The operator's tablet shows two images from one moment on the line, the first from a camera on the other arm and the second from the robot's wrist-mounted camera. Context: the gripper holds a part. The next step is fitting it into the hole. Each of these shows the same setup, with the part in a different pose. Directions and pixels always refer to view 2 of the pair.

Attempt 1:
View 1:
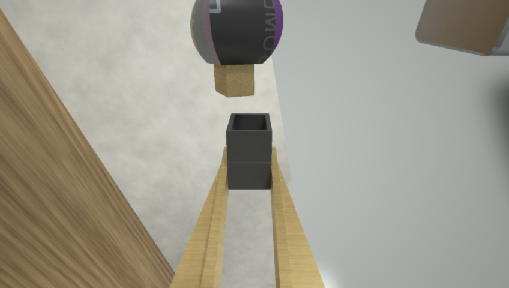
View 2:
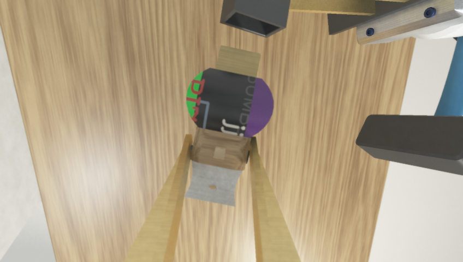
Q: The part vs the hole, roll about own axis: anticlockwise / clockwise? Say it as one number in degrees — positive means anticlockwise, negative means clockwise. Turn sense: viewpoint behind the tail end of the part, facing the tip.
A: 21
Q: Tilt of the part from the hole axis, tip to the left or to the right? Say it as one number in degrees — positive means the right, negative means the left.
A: 3
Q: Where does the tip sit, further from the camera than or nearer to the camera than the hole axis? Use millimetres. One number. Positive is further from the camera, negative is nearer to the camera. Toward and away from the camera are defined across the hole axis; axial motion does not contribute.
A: 5.1
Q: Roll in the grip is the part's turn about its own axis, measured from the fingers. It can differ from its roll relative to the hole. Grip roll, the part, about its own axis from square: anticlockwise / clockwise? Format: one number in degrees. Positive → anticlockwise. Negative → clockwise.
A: 0
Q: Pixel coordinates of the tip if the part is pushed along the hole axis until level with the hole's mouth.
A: [244, 28]

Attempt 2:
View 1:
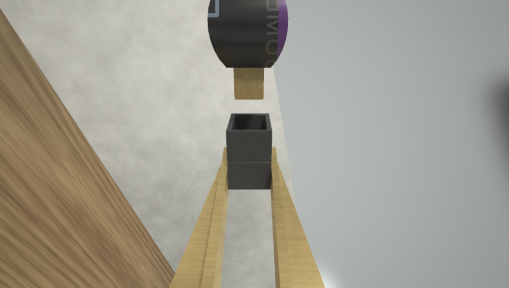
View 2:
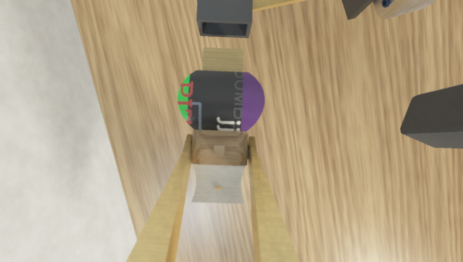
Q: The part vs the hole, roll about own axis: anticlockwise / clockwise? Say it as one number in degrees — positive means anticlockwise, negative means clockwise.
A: 0
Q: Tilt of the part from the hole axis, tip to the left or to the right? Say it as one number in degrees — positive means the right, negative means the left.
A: 0
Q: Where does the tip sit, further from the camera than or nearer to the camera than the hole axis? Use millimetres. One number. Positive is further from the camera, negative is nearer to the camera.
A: 0.0
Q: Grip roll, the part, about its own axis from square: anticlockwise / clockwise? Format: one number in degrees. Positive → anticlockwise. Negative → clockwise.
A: 0
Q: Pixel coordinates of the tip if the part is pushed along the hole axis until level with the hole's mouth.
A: [224, 29]

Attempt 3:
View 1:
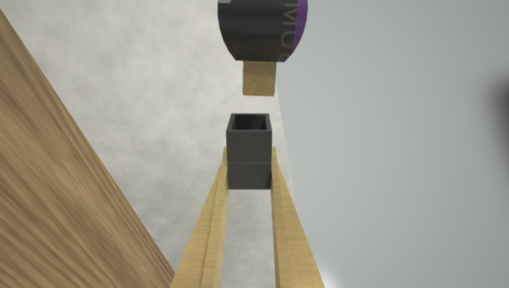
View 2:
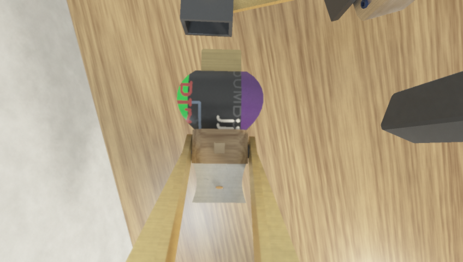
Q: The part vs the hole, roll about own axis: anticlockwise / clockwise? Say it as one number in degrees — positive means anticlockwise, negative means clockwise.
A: 0
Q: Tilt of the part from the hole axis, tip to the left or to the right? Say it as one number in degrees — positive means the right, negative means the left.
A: -1
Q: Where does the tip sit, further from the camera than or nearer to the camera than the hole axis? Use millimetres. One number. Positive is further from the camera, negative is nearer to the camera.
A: -3.6
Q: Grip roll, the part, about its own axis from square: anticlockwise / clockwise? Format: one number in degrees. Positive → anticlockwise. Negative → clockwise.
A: 0
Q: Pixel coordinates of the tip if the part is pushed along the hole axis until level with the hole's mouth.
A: [222, 26]
